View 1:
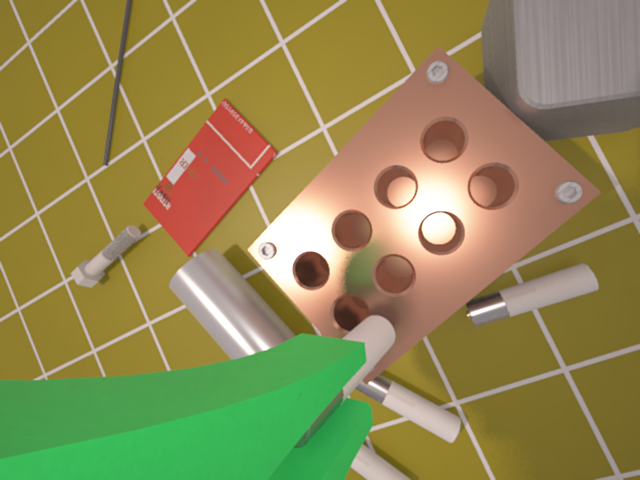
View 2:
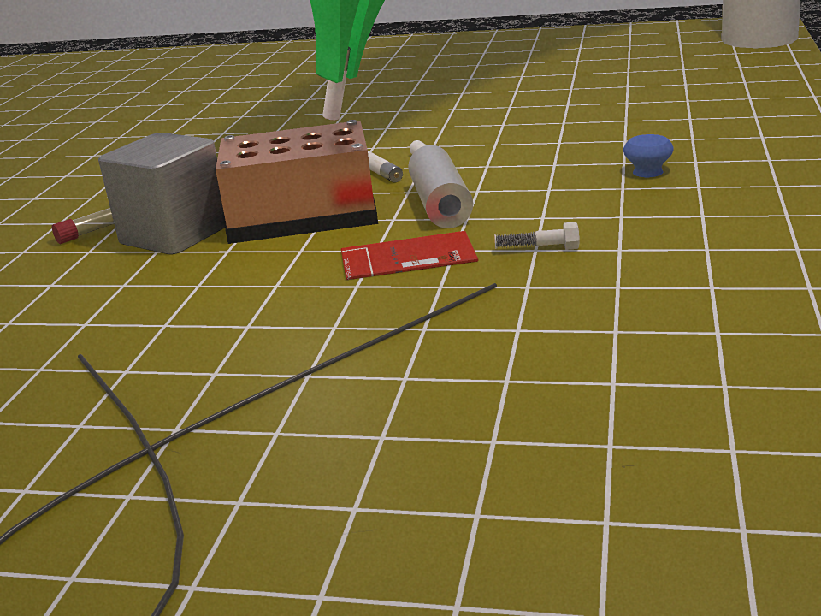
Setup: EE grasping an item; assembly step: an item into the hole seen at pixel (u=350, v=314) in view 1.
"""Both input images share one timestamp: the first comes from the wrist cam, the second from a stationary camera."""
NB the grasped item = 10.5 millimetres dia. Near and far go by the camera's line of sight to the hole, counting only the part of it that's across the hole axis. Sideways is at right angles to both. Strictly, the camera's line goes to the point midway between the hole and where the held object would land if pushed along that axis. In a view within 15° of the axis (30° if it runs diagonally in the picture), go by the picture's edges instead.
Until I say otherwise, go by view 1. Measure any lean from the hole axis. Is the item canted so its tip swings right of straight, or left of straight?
Right
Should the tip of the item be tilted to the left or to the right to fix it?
The tip should be tilted to the left.
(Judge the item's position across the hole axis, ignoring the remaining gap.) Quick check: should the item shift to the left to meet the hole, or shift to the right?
It should shift to the left.
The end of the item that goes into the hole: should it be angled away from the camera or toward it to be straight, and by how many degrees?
Away from the camera, 13°
